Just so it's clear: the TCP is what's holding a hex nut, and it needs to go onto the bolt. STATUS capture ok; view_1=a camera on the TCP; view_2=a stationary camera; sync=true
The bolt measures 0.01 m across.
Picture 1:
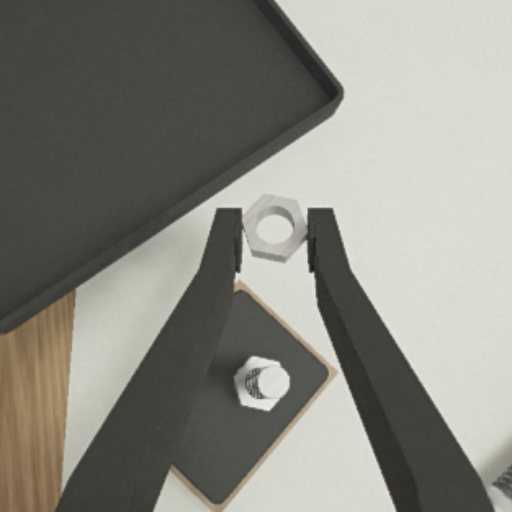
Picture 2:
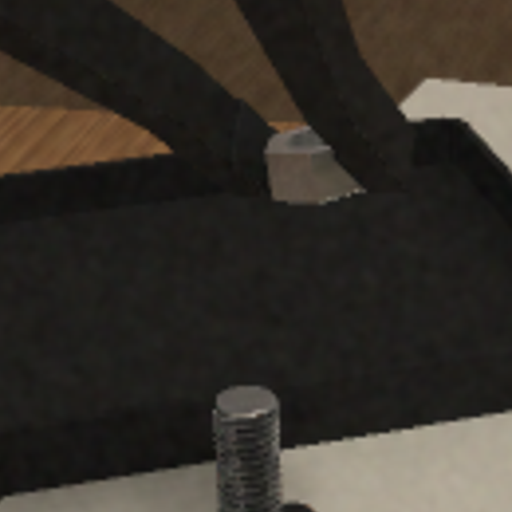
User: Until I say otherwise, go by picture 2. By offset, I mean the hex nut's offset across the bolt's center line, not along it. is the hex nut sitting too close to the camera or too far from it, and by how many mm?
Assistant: too far from the camera, 37.8 mm
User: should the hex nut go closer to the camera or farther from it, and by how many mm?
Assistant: closer to the camera, 37.8 mm
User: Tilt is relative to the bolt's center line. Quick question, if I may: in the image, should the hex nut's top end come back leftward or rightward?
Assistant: It should come back 7° rightward.
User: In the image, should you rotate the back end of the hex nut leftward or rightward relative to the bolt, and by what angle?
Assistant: Rightward, 7°
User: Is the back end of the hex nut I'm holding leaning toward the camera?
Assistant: No.
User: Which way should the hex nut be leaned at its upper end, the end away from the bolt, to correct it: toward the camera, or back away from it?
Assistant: Toward the camera
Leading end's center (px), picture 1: [274, 233]
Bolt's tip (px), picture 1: [273, 382]
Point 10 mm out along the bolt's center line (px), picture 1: [279, 381]
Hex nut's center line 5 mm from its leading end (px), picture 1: [274, 228]
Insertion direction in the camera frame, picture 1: [-0.16, 0.25, 0.95]
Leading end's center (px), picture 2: [323, 186]
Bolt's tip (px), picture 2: [245, 399]
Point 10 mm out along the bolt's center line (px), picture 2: [242, 340]
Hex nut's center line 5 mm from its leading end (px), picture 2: [319, 158]
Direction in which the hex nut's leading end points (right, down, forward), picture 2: [0.15, 0.95, 0.26]
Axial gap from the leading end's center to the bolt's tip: 18.8 mm
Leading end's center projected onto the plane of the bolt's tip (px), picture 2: [327, 289]
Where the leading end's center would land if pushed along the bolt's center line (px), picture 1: [265, 247]
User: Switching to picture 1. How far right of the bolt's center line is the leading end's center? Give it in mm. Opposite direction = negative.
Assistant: -2.7
